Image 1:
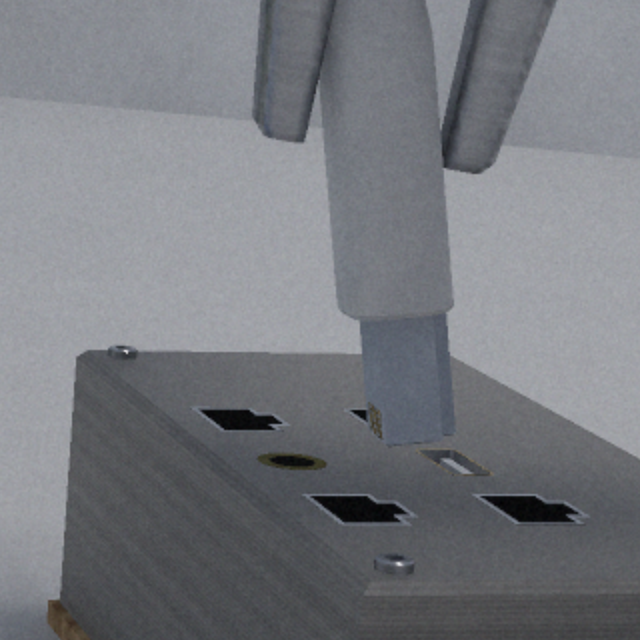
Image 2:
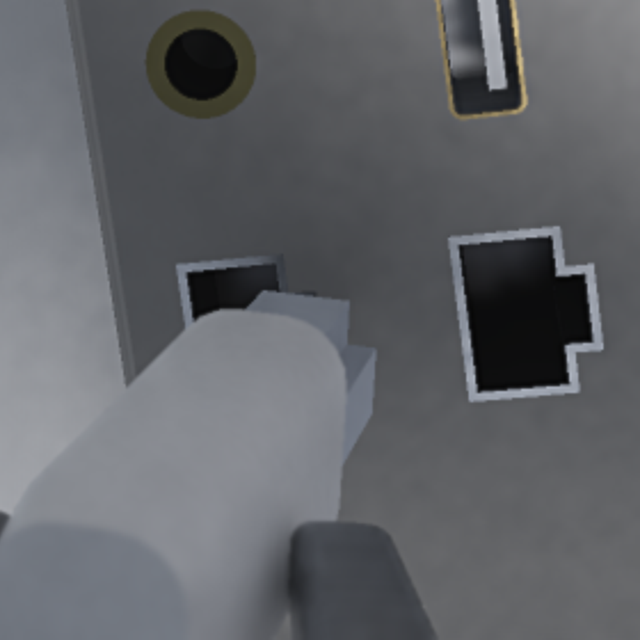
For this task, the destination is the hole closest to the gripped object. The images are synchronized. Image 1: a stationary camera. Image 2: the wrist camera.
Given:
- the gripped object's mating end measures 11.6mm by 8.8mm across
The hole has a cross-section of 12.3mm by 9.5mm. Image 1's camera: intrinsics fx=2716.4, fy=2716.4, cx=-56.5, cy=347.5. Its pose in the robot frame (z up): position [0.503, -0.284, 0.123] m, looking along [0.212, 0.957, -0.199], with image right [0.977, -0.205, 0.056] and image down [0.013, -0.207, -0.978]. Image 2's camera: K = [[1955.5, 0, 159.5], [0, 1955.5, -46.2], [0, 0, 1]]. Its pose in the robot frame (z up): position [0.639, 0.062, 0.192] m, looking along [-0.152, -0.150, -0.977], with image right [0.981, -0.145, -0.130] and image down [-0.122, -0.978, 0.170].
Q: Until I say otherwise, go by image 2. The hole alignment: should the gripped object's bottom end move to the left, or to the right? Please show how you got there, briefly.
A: Tip at (302, 370), hole at (241, 340)
Gap along the axis ≈ 8.7 mm
Pushed straight in, it lands at (309, 328)
Its miss has a component of 64.0 px to the right
Scale that way ≈ 12.57 px/mm
Offset = 64.0 / 12.57 = 5.1 mm
Final answer: Left
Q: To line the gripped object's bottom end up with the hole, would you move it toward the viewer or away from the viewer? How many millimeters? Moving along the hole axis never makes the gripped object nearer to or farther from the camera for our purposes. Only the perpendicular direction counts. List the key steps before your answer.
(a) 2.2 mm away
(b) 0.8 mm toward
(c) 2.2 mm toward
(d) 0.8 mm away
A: Image 2: tip at (302, 370), hole at (241, 340)
Image 1: tip at (405, 436), hole at (355, 509)
Let g be the gap along the axis, d the offset away from image 2's camera, and s the offset to the right in image 2
s ≈ 5.1 mm
In image 2 it looks 1.0 mm out along the axis: 0.37 g + 0.93 d - 0.04 s = 1.0
In image 1 it looks 9.1 mm out along the axis: 0.97 g - 0.25 d + 0.01 s = 9.1
Solving: g = 8.8 mm, d = -2.2 mm
Final answer: a
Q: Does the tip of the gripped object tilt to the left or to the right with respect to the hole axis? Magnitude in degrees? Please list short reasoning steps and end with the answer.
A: Tip at (302, 370)
30 mm back along its center line: (200, 509)
If it were straight, that would be at (273, 557)
The difference has a component of 81.1 px to the left
At about 16.6 px/mm, that's 81.1 / 16.6 = 4.9 mm
Its rear end leans asin(4.9 / 30) = 9° that way, so its tip points to the right
Final answer: 9° right
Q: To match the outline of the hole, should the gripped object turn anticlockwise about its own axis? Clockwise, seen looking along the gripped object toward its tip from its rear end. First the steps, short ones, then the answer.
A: Across its tip, its midline runs from (245, 362) to (360, 377)
Matched to the hole, that would run from (246, 372) to (359, 367)
So it's rolled about 10° clockwise
Final answer: Yes
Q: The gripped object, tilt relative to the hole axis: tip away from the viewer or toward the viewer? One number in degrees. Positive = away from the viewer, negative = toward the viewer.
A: 3
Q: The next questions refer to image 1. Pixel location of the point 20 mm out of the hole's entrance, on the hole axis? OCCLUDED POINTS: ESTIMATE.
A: (370, 343)
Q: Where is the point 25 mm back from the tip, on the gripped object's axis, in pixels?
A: (388, 225)
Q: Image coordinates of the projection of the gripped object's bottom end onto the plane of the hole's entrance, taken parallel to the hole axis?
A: (398, 508)
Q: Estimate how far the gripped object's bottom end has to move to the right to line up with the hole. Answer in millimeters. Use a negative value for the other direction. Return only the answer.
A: -5.0
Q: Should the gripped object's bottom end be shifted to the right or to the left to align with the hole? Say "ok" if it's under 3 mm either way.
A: Left
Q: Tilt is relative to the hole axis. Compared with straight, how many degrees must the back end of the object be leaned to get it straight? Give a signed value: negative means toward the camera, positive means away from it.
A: -3°
